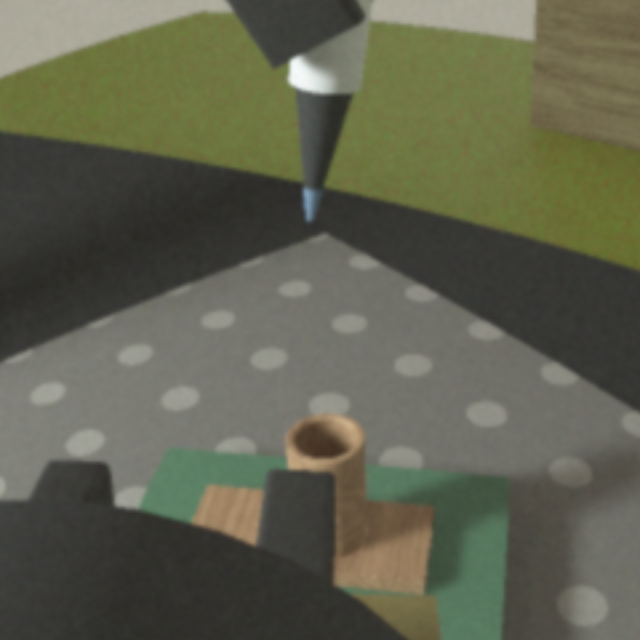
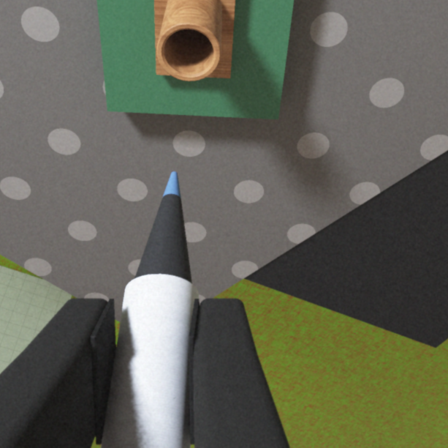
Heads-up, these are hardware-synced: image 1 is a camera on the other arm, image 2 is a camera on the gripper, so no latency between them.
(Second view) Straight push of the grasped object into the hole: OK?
Not yet. Swing the grasped object's rear end 9 degrees nearer to the camera, pivoting on its leading end. Then guide it straight in.
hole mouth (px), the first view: x=325, y=437
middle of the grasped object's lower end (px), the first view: x=310, y=219
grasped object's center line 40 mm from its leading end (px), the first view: x=327, y=68
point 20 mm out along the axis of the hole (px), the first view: x=321, y=382
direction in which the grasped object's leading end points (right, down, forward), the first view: [-0.10, 0.72, 0.68]
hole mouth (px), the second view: x=188, y=53
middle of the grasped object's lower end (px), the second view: x=174, y=173
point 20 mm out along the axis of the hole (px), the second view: x=185, y=80
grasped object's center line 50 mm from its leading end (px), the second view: x=156, y=352
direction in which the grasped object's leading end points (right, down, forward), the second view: [0.01, -0.73, 0.68]
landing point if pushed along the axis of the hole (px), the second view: x=190, y=53
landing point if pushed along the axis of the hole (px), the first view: x=325, y=436
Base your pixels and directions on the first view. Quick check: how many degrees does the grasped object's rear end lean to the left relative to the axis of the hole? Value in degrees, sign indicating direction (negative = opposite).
-9
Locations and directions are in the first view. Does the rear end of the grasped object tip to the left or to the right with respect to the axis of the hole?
right
